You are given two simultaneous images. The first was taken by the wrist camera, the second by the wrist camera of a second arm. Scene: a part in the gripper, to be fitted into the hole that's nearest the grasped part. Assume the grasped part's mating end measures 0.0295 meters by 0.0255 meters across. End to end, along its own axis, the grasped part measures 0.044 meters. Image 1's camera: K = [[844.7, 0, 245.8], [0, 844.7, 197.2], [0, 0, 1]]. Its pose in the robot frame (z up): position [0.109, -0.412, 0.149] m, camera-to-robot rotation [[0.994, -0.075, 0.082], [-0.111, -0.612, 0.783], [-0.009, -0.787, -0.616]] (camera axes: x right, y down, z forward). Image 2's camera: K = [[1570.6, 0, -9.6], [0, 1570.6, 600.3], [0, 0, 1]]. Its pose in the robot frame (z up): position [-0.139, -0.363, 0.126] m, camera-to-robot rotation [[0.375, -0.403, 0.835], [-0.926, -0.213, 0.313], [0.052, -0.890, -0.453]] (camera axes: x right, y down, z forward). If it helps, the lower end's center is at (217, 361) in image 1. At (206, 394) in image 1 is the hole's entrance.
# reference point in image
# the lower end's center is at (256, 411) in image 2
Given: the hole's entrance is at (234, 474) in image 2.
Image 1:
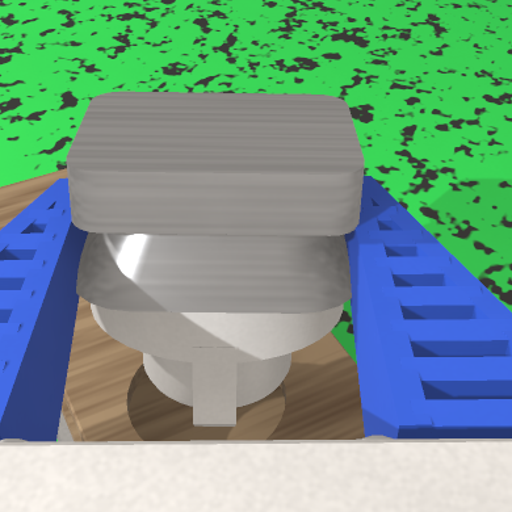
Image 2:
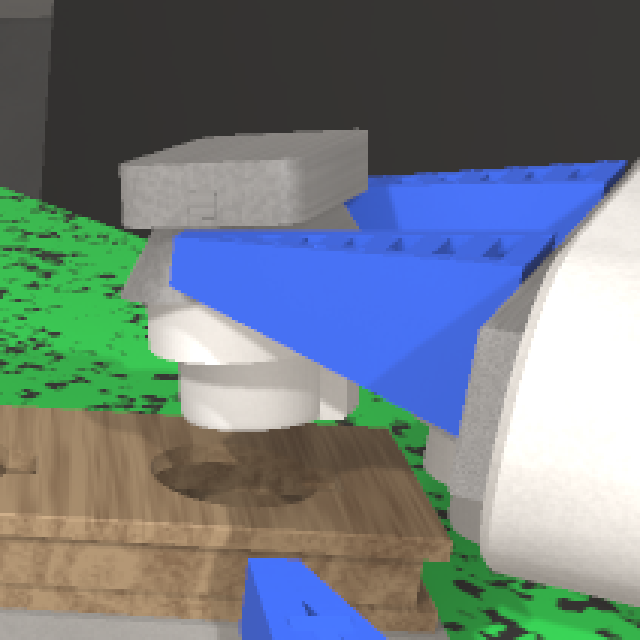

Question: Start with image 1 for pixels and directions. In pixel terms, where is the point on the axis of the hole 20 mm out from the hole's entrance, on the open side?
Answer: (202, 318)

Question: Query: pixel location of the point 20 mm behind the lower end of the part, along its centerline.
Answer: (217, 263)

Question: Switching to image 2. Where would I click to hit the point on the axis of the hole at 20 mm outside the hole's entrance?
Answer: (248, 362)

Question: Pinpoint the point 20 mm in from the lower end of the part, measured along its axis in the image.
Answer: (252, 293)

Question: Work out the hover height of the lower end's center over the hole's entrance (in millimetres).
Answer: 11

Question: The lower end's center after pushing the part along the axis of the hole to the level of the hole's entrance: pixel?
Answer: (248, 472)

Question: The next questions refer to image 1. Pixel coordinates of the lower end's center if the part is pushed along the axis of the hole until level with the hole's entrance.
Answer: (219, 402)

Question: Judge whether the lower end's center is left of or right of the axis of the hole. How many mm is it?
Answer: 2 mm right

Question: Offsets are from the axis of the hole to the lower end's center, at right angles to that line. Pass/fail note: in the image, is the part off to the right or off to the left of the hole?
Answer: Off to the right

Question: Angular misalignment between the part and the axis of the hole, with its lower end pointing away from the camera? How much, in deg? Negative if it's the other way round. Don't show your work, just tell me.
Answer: -10

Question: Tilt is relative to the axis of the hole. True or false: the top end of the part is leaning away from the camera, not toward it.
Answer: True

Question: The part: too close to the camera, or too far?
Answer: Too close

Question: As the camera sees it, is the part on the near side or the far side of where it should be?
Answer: the near side

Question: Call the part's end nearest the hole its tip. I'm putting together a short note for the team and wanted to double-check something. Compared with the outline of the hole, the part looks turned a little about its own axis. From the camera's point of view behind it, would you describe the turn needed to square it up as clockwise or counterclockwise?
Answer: Counterclockwise

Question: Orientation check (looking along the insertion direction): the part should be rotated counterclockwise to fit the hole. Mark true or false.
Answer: True

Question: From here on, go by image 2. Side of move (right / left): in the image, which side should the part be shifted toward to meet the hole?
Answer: Left

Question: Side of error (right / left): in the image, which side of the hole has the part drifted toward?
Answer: Right

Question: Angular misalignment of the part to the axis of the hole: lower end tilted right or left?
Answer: Right
